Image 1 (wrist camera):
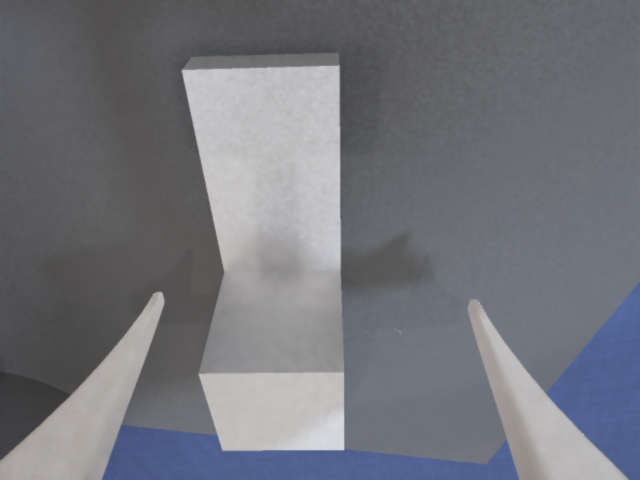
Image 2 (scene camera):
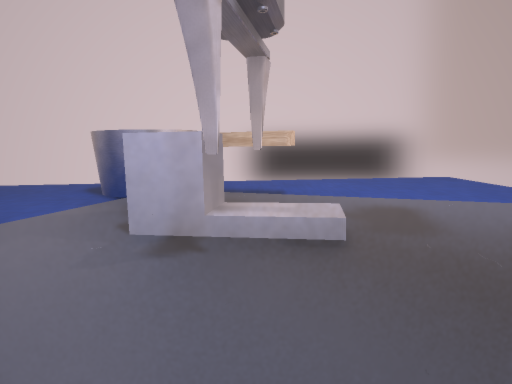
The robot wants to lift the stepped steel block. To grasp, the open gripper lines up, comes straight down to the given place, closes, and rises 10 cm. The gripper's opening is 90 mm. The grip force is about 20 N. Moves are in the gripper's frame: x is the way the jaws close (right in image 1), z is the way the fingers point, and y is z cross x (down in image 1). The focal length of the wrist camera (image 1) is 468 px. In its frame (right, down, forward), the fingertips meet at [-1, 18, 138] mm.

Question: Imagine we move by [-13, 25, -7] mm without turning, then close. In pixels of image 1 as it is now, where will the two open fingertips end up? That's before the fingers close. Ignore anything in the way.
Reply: [129, 367] and [414, 373]

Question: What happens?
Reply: It's held firmly, and lifts cleanly.

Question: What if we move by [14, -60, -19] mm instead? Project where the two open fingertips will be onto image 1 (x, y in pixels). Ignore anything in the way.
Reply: [147, 141] and [638, 152]

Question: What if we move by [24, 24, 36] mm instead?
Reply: [263, 276] and [496, 282]

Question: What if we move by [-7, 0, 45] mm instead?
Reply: [176, 210] and [420, 215]
